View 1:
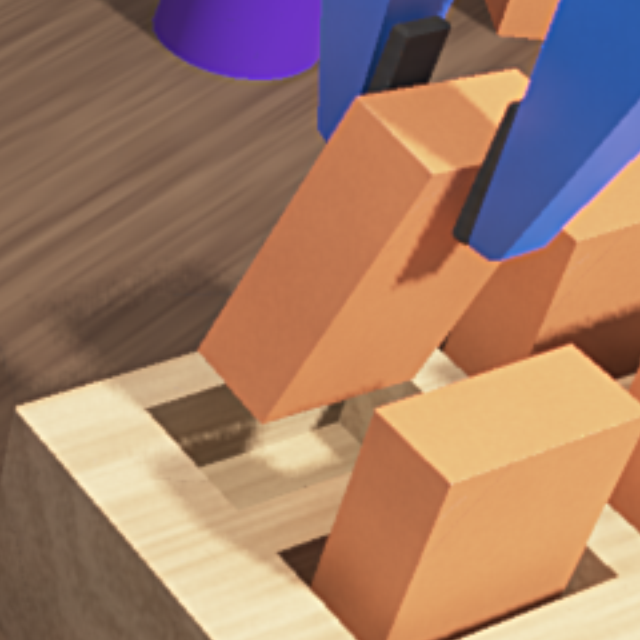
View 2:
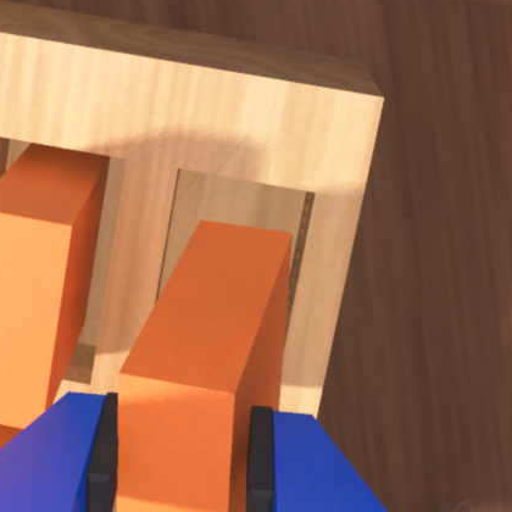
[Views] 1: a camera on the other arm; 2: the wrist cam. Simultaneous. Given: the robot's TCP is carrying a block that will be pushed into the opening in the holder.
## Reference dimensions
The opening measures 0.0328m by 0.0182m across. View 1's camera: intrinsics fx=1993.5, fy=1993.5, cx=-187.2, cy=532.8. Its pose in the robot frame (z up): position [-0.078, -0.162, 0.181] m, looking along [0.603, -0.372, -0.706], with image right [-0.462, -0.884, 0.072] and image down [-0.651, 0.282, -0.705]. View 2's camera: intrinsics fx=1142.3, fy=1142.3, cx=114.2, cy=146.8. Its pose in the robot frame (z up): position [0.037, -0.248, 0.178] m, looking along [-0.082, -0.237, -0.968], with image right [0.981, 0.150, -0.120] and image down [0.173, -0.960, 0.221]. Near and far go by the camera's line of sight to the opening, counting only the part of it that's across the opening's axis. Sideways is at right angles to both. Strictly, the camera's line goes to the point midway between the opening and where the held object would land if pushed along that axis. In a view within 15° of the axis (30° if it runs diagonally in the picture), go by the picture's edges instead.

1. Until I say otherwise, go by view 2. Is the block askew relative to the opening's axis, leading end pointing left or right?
right

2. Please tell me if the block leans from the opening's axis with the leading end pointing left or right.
right

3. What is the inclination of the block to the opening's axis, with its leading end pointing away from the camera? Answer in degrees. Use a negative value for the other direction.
-10

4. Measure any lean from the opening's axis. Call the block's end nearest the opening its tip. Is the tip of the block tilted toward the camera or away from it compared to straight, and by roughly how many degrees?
Toward the camera, 10°

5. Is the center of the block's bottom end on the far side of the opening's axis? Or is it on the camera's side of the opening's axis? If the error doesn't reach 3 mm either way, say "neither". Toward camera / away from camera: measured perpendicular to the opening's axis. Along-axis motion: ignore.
neither

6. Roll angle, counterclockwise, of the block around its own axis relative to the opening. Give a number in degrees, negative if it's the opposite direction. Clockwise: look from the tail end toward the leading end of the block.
6
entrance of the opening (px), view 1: (305, 420)
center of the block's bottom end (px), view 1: (307, 365)
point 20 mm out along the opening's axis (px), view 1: (351, 282)
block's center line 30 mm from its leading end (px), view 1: (448, 161)
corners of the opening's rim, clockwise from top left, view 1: (144, 408), (367, 338), (466, 431), (237, 510)
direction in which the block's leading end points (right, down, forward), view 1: [-0.31, 0.64, 0.71]
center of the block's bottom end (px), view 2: (240, 317)
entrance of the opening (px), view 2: (224, 296)
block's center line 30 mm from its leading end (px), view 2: (185, 459)
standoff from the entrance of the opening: 6.6 mm
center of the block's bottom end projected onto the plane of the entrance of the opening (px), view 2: (241, 299)
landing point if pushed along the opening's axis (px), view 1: (293, 408)
